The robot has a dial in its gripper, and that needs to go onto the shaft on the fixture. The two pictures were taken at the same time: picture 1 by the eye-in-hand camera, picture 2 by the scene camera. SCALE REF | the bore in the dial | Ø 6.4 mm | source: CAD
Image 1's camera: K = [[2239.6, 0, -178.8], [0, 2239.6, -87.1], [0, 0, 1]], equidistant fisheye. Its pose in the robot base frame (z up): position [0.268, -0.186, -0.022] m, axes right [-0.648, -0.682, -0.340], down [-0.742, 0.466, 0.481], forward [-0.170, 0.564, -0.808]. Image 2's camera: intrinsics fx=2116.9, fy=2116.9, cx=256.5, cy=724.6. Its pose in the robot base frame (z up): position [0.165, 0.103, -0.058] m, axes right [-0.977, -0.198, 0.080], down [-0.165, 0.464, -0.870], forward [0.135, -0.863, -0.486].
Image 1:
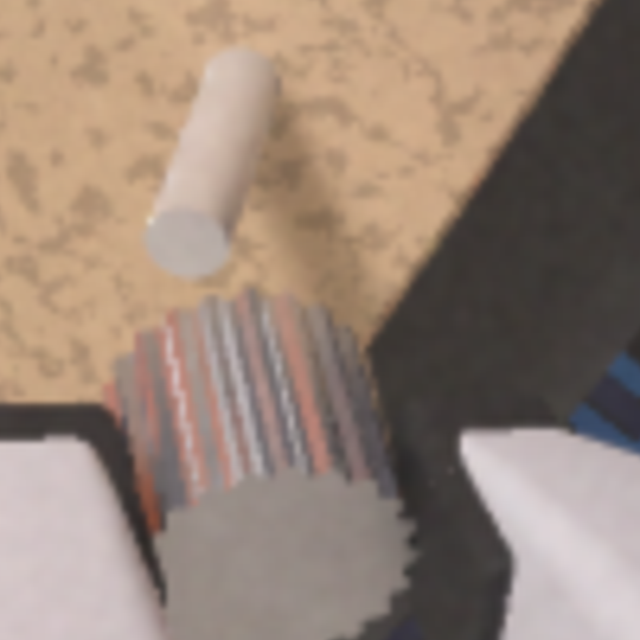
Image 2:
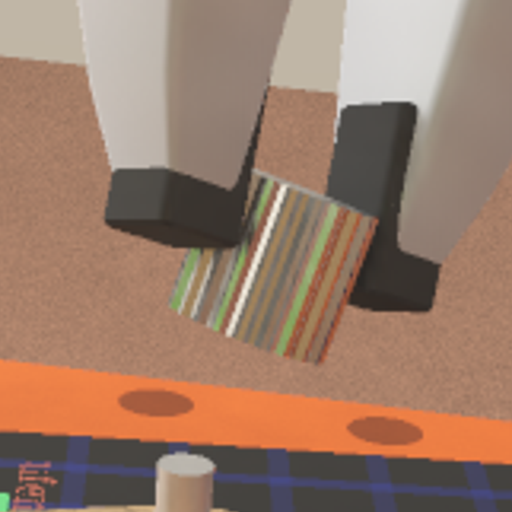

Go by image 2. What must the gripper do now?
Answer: Swing the dial's back end 16 deg left and 12 deg closer to the camera, pivoting on its leading end. Move the dial 5 mm left and 4 mm closer to the camera. Then guide it straight on.
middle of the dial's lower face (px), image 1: (235, 392)
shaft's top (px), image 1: (186, 243)
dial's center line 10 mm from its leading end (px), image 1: (259, 501)
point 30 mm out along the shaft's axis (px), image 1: (78, 540)
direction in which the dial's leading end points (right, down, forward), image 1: [-0.01, -0.51, 0.86]
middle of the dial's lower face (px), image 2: (245, 333)
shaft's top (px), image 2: (186, 464)
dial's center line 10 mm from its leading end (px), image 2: (279, 243)
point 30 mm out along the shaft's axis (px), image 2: (205, 187)
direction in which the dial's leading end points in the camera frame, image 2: [-0.36, 0.90, 0.27]
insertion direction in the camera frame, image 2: [-0.08, 0.87, 0.49]
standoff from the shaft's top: 14 mm
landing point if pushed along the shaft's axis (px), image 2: (235, 455)
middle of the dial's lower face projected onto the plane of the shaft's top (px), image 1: (274, 263)
